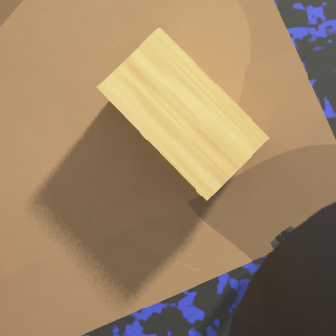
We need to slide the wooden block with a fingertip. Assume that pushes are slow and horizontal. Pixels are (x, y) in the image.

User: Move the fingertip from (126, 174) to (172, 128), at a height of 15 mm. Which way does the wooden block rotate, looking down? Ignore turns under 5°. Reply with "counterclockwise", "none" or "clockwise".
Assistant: none
